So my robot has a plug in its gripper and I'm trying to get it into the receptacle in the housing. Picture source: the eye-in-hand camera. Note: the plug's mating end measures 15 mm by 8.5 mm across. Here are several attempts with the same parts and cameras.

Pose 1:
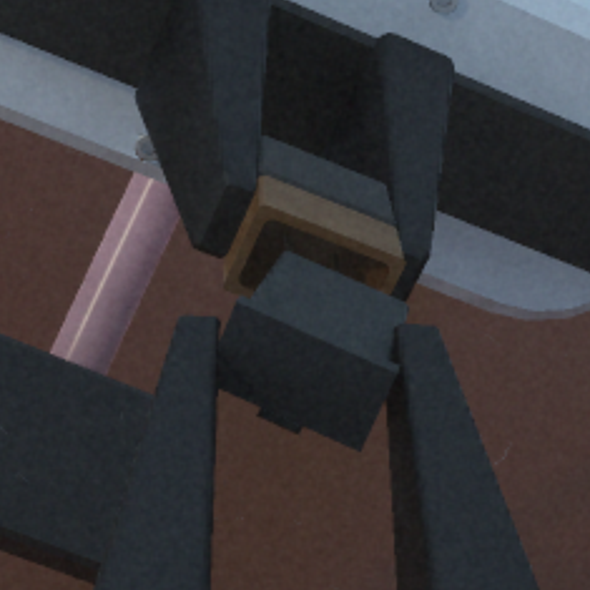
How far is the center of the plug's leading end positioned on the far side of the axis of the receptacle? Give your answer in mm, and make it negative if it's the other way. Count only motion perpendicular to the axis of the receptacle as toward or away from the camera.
0.8
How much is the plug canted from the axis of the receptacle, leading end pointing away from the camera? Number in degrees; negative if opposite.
9
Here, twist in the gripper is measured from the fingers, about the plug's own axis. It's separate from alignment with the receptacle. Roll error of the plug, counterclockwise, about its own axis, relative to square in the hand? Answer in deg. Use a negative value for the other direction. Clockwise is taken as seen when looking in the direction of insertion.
-18
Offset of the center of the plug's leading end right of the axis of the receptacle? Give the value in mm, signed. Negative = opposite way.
1.6
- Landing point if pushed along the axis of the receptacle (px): (328, 279)
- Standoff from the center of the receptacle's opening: 7.7 mm

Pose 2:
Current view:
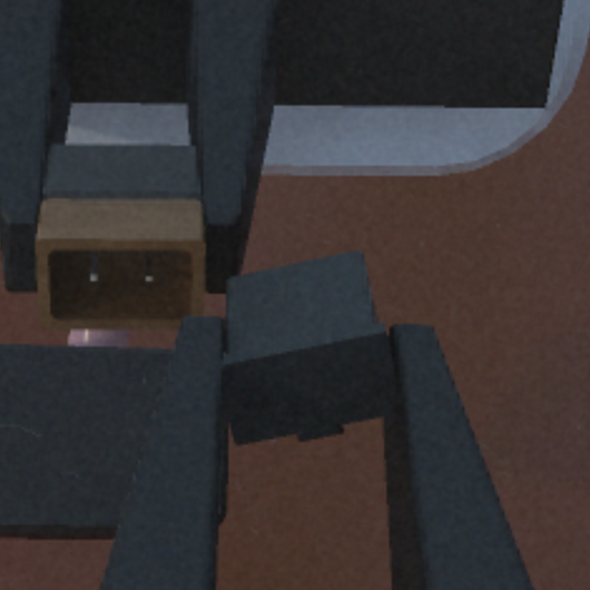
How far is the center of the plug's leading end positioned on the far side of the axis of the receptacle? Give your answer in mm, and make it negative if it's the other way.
1.7
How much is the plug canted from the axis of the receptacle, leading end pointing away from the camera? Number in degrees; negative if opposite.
6
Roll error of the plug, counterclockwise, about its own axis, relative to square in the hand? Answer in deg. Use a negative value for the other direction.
16
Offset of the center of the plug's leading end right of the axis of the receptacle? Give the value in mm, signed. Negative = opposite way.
19.3
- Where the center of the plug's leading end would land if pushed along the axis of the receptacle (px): (299, 285)
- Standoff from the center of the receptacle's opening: 2.5 mm
